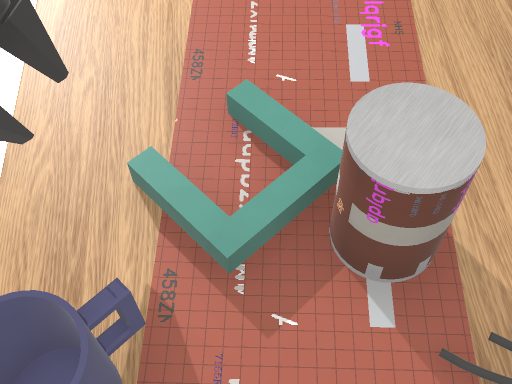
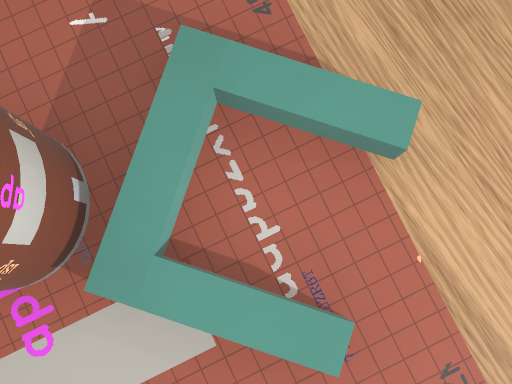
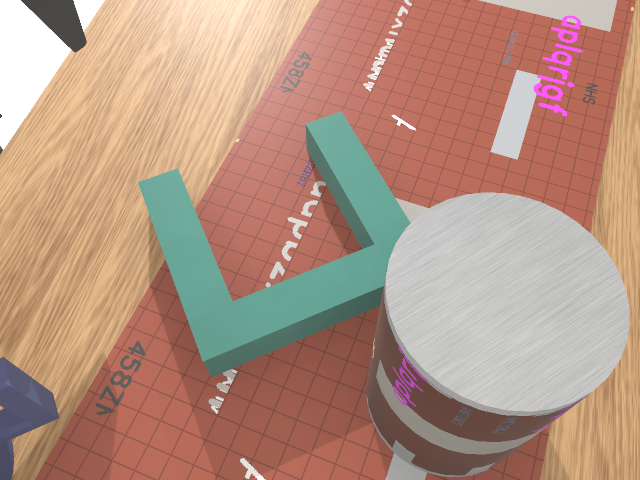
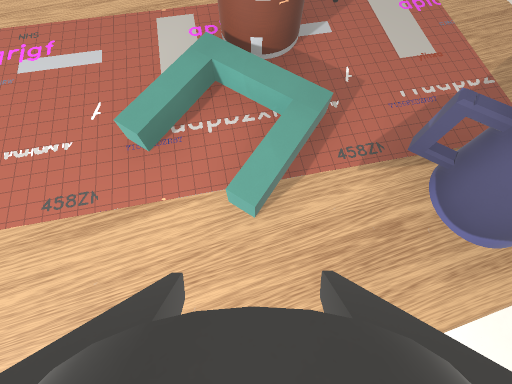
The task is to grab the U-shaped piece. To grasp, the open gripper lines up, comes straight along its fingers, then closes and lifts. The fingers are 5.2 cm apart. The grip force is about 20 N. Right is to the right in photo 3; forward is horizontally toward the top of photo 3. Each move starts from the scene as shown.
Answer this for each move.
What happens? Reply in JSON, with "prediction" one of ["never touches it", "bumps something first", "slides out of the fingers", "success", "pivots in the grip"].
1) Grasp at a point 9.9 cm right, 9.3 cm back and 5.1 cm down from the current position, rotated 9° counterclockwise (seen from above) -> {"prediction": "bumps something first"}
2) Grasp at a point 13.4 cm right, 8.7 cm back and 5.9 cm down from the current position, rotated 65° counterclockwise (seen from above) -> {"prediction": "success"}
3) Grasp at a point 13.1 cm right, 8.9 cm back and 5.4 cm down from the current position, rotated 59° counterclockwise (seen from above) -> {"prediction": "success"}
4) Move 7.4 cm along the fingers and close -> {"prediction": "slides out of the fingers"}
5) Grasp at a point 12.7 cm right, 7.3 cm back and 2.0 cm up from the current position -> {"prediction": "never touches it"}
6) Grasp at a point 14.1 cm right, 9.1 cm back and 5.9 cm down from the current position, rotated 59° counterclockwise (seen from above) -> {"prediction": "success"}
